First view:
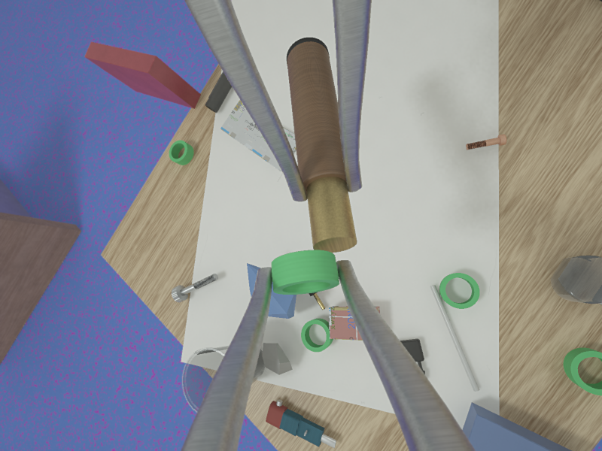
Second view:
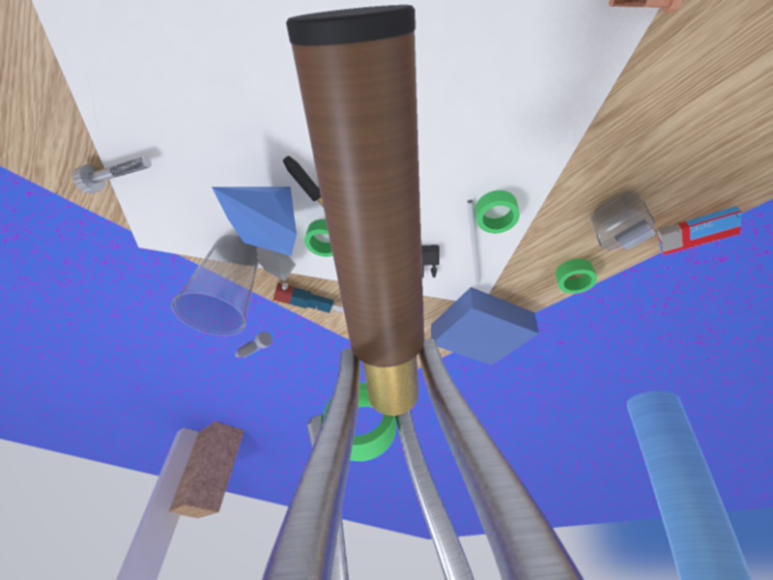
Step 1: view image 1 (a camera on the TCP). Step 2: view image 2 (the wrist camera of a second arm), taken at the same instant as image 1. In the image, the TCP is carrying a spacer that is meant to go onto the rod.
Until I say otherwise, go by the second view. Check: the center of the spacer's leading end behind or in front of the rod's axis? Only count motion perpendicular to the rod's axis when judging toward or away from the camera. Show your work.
The second view: leading end at (358, 411), rod at (393, 393)
The first view: leading end at (303, 260), rod at (335, 245)
Let g be the gap along the axis, d the offset away from the second view's camera, and s the offset to the right in the second view
s ≈ -15.4 mm
In the second view it looks 5.5 mm out along the axis: 0.6 g - 0.79 d - 0.06 s = 5.5
In the first view it looks 4.7 mm out along the axis: 0.94 g + 0.34 d = 4.7
Solving: g = 5.6 mm, d = -1.6 mm
Answer: In front
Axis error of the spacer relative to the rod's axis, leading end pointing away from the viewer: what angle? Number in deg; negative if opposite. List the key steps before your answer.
Leading end at (358, 411)
10 mm back along its center line: (361, 424)
If it were straight, that would be at (361, 425)
The difference has a component of 0.6 px away from the viewer
At about 2.03 px/mm, that's 0.6 / 2.03 = 0.3 mm
Its rear end leans asin(0.3 / 10) = 2° that way, so its leading end points toward the viewer
Answer: -2
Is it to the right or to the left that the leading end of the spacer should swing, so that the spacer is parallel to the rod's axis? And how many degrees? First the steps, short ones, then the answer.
Leading end at (358, 411)
10 mm back along its center line: (361, 424)
If it were straight, that would be at (361, 425)
The difference has a component of 0.4 px to the right
At about 2.33 px/mm, that's 0.4 / 2.33 = 0.2 mm
Its rear end leans asin(0.2 / 10) = 1° that way, so its leading end points to the left
Answer: Right, 1 deg
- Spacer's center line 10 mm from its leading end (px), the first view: (305, 281)
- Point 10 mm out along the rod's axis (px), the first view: (338, 266)
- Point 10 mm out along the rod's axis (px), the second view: (395, 408)
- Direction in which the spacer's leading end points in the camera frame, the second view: [-0.09, -0.76, -0.64]
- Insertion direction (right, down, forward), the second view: [-0.08, -0.78, -0.62]
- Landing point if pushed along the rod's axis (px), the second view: (356, 403)
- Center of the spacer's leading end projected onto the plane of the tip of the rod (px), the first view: (302, 248)
